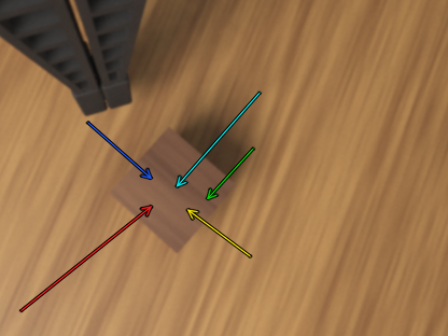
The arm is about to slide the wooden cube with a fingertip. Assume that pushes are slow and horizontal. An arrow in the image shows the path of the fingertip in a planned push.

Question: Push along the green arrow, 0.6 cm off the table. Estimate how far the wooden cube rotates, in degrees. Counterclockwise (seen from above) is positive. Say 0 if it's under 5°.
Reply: -34
